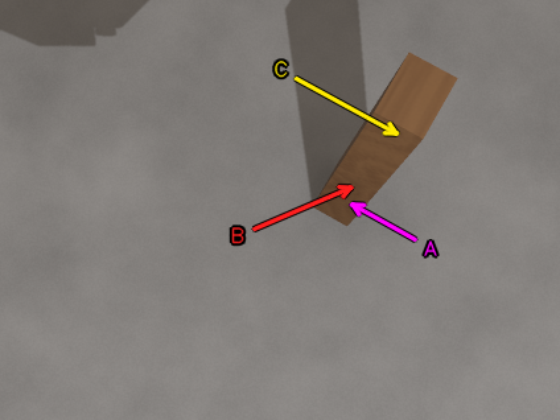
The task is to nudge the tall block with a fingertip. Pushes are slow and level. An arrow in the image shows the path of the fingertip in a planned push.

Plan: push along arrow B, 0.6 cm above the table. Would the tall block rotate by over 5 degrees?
No.
